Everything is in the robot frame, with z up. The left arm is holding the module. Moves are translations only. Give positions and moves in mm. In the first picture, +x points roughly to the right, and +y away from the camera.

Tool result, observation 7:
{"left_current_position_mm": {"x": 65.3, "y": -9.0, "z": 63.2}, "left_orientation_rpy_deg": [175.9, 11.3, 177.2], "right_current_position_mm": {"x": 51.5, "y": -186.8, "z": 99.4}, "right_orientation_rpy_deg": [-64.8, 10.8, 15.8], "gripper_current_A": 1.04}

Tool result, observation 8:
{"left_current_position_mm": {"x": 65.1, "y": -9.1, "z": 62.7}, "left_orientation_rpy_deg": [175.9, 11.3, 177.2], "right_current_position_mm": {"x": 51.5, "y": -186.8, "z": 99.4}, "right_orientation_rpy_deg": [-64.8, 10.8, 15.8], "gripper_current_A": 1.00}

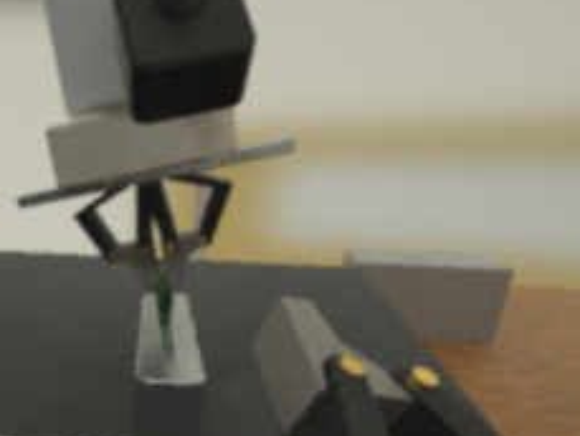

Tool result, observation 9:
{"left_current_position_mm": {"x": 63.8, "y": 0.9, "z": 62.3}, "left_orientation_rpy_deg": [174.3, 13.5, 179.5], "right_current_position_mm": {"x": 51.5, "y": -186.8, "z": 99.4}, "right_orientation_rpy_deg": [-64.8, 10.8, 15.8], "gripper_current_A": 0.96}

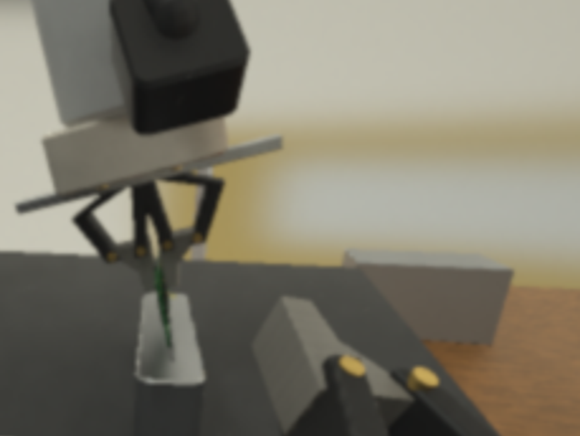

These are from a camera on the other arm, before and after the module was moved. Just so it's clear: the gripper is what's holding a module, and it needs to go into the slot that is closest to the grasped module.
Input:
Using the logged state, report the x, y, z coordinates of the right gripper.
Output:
{"x": 51.5, "y": -186.8, "z": 99.4}

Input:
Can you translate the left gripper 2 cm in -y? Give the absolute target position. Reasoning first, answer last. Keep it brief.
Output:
Now at {"x": 63.8, "y": 0.9, "z": 62.3}
Move by {"x": 0.0, "y": -20.0, "z": 0.0}
x: 63.8 + 0.0 = 63.8
y: 0.9 - 20.0 = -19.1
z: 62.3 + 0.0 = 62.3
=> {"x": 63.8, "y": -19.1, "z": 62.3}
